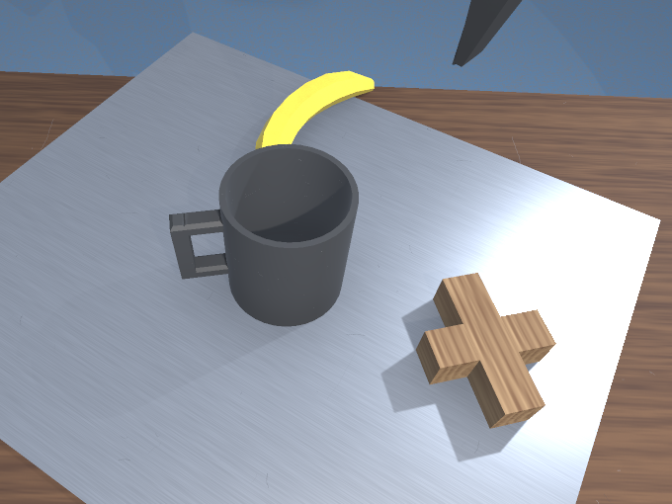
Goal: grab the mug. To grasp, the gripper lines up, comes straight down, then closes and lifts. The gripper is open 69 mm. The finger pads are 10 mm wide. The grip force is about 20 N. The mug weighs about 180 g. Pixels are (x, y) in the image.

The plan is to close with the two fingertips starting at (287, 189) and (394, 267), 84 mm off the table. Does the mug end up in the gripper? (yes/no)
no
